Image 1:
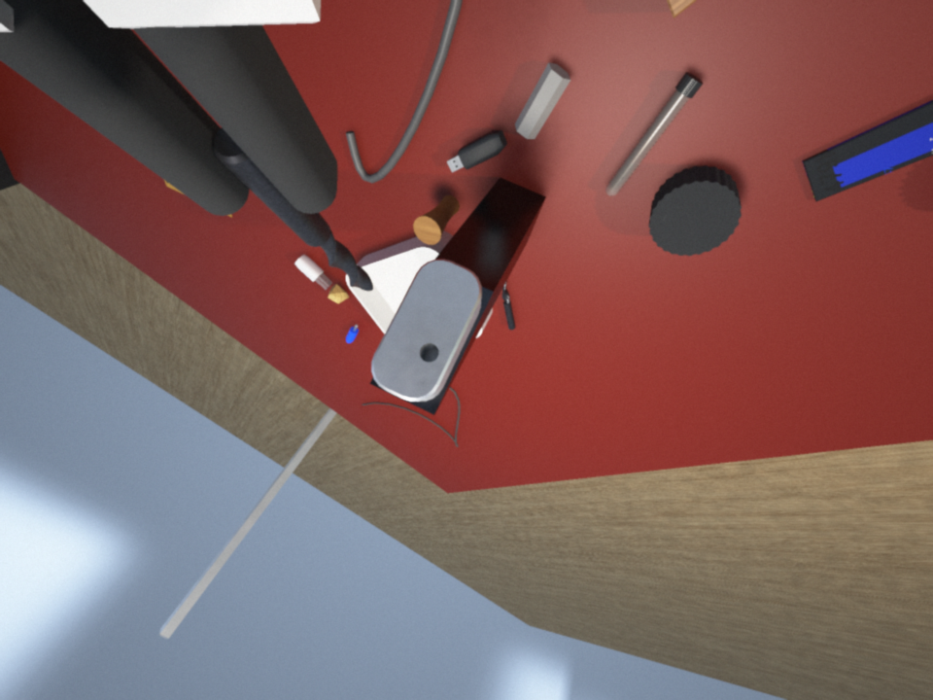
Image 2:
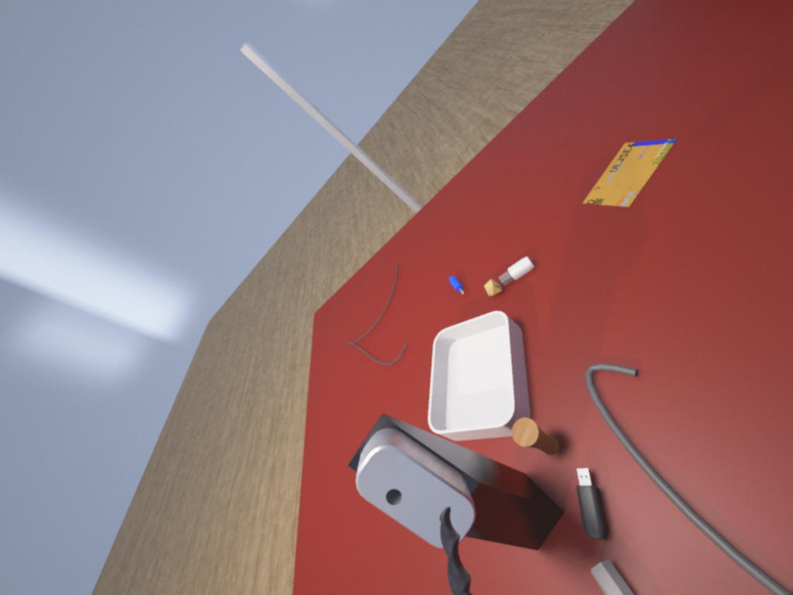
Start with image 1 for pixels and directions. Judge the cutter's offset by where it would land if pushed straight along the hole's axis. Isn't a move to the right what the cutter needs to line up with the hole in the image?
Yes

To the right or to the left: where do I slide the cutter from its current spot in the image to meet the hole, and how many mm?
To the right, 18.7 mm

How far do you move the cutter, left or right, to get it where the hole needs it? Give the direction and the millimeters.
18.7 mm right

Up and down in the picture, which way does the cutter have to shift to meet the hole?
Down

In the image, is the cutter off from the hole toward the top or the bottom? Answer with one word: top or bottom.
top

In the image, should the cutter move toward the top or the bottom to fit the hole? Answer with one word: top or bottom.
bottom
